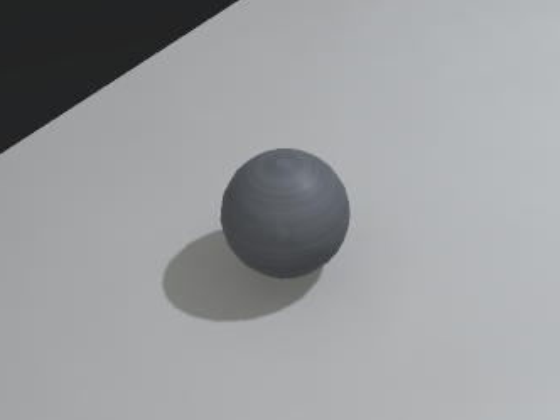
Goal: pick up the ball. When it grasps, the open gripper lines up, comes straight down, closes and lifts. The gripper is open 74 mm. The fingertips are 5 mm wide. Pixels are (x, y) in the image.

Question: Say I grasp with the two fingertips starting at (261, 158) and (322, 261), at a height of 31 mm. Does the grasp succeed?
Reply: Yes
